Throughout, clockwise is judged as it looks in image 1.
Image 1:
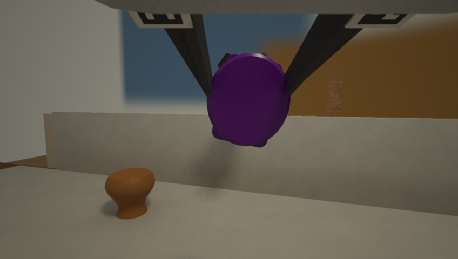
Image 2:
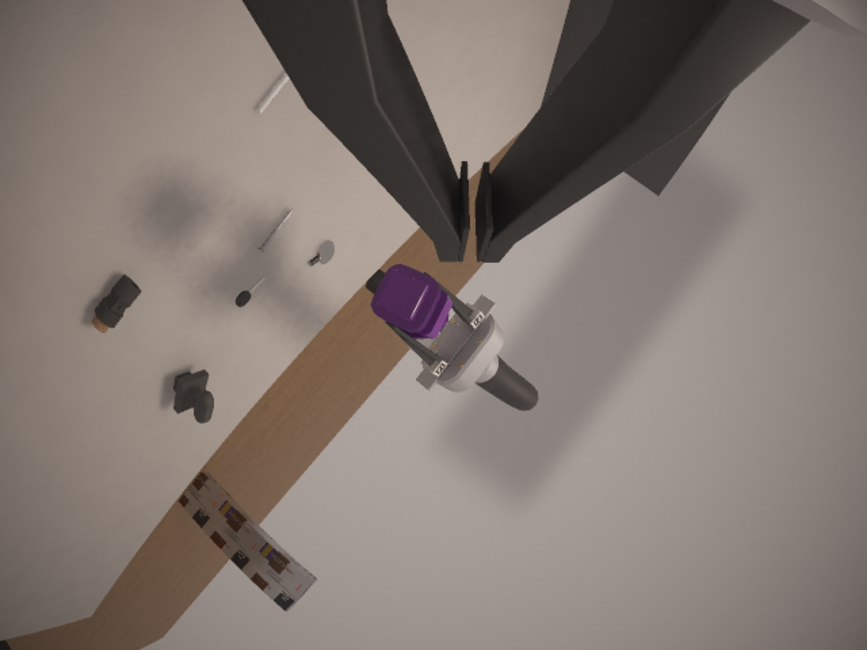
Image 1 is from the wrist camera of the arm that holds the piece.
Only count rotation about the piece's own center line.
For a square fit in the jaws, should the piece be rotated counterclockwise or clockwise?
counterclockwise
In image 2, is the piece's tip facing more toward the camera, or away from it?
toward
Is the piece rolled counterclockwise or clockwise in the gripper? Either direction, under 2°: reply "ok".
clockwise
